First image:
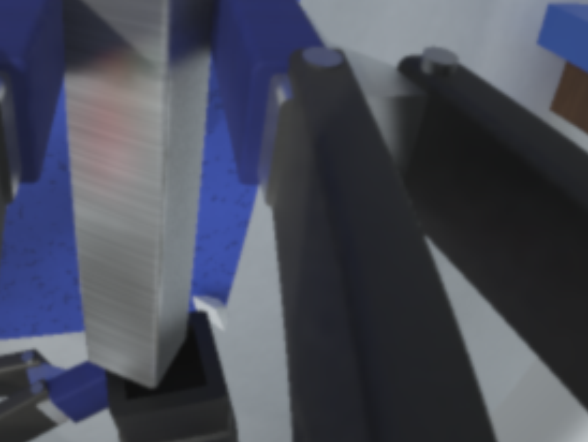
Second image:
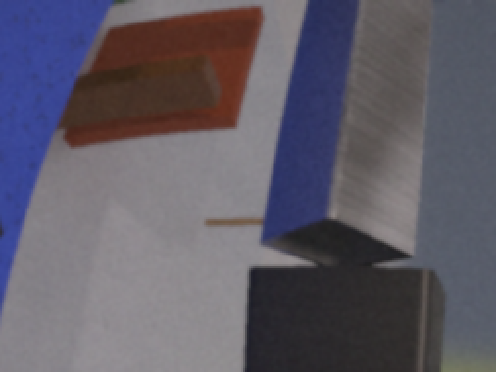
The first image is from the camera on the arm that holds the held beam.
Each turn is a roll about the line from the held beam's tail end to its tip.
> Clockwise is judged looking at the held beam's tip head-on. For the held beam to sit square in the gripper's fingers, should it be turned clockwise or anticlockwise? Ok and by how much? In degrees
27 degrees clockwise
